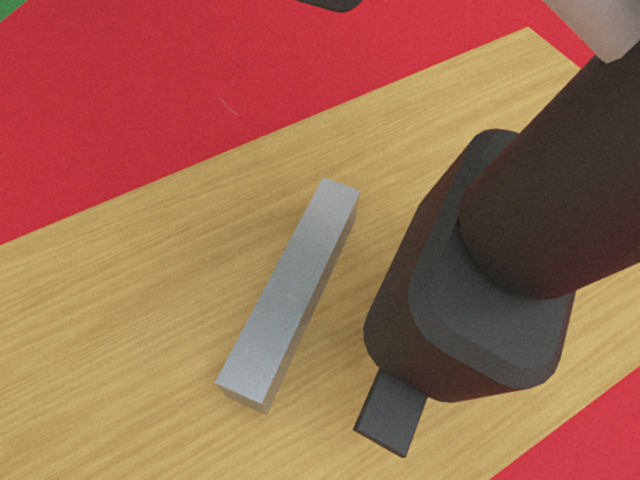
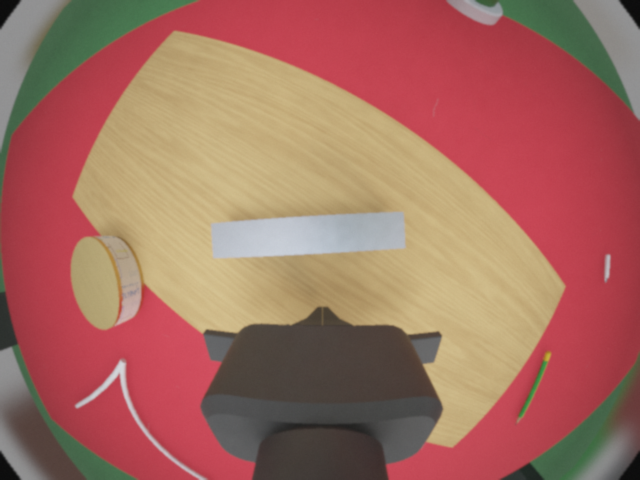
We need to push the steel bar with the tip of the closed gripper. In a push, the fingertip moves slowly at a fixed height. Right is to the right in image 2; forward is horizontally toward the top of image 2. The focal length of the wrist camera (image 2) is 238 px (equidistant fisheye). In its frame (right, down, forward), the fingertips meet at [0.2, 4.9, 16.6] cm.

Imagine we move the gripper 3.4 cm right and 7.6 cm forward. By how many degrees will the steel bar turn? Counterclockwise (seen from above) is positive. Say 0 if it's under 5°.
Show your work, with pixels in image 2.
The push goes from [322, 308] to [370, 201].
In image 2, it goes mostly up.
The center of mass is at [307, 235].
The push's line passes right of the center of mass.
Pushing up, right of the center of mass, turns it counterclockwise.
Answer: 28
